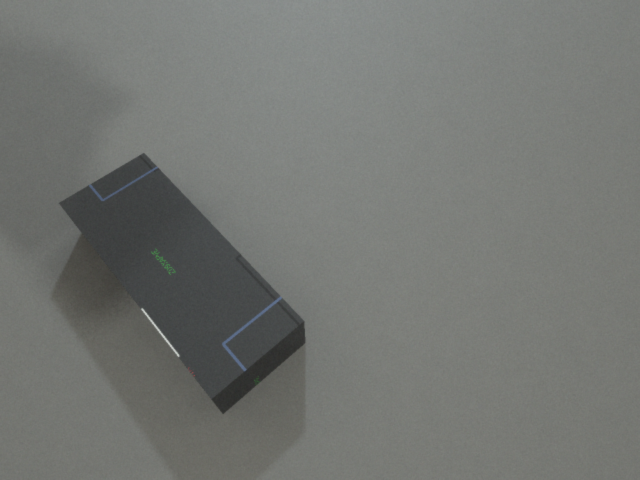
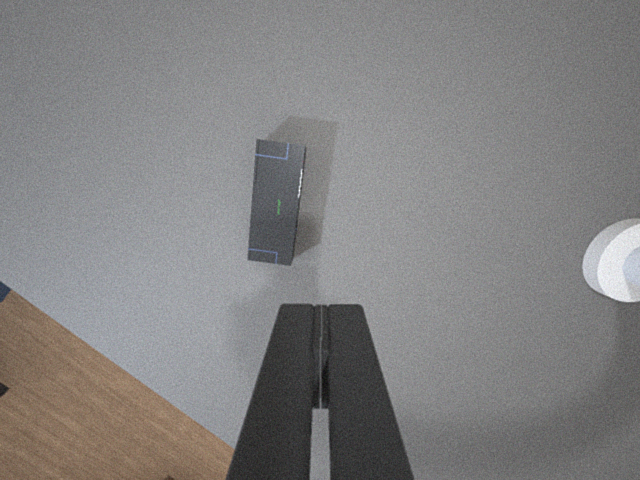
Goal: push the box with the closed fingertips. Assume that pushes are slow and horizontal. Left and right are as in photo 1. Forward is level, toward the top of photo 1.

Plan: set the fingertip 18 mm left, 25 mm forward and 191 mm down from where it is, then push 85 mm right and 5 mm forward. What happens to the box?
It slides, and turns clockwise by about 45° (seen from above).
